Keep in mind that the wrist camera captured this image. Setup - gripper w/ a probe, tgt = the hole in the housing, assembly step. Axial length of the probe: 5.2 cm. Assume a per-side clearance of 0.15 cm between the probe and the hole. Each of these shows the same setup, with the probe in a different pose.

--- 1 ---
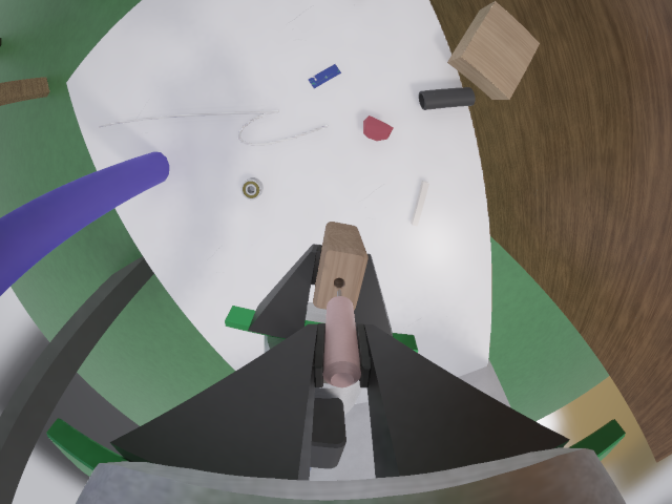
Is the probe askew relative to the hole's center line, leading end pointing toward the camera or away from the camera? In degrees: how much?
0°
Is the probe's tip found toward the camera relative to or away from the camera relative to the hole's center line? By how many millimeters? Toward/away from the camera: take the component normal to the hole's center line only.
0.0 mm
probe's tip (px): [339, 289]
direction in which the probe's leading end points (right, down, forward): [0.00, -0.31, 0.95]

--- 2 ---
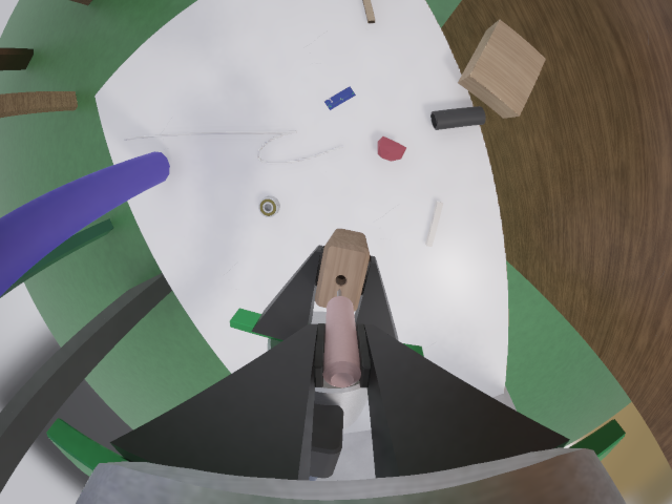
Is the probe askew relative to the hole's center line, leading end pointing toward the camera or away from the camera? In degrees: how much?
toward, 6°
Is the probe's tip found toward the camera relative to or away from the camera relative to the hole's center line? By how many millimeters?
away, 1.8 mm
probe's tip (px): [339, 289]
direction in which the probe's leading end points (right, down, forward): [0.00, -0.31, 0.95]
